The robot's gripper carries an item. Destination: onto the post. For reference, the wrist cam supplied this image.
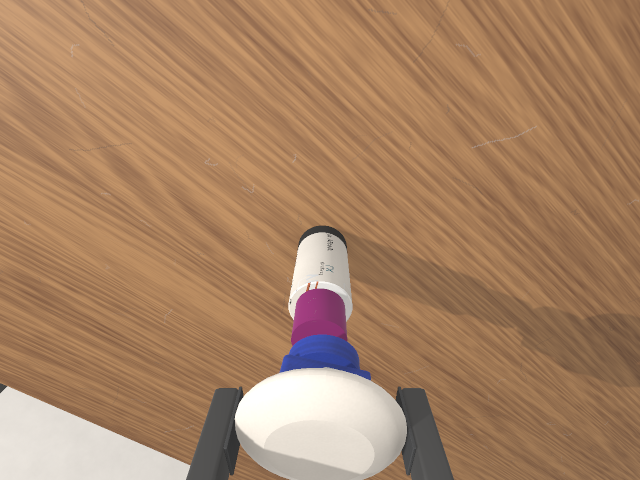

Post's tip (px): (319, 341)
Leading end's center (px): (323, 360)
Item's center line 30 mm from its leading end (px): (319, 431)
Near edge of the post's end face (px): (319, 319)
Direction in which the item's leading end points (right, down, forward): [0.05, -0.47, 0.88]
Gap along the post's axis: 10 mm
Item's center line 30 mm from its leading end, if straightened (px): (322, 431)
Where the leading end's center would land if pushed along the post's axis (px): (323, 341)
